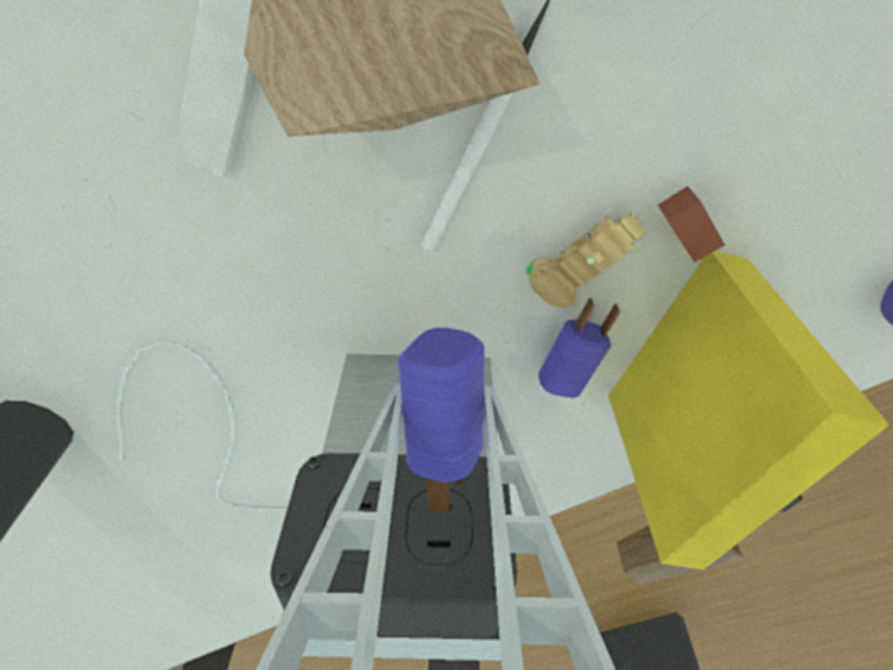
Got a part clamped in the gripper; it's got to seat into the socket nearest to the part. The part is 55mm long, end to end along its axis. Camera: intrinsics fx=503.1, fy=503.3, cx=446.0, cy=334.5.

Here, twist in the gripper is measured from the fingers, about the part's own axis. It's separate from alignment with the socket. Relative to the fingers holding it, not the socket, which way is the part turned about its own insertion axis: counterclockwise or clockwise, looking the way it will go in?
Clockwise

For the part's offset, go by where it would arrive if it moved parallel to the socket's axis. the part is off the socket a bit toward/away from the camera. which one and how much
away, 2.6 mm

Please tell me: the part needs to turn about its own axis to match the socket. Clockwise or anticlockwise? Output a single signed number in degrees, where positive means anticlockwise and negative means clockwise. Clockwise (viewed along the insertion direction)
22.5

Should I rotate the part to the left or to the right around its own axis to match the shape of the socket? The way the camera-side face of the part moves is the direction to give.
Right

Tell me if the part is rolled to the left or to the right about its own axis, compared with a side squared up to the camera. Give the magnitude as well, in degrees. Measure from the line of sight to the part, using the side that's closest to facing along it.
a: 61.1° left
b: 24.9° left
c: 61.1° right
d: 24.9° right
b

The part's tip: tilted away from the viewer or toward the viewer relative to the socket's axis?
Toward

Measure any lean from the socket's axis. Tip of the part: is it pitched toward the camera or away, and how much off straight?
Toward, 9.8°

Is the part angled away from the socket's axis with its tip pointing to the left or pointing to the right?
Right
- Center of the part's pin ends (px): (447,495)
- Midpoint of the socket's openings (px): (439,524)
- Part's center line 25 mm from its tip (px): (445,434)
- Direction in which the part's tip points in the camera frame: [0.03, 0.86, 0.50]
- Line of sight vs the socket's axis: 29.4°
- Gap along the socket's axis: 12.6 mm
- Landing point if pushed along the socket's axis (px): (446,517)
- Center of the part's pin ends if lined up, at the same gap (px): (439,503)
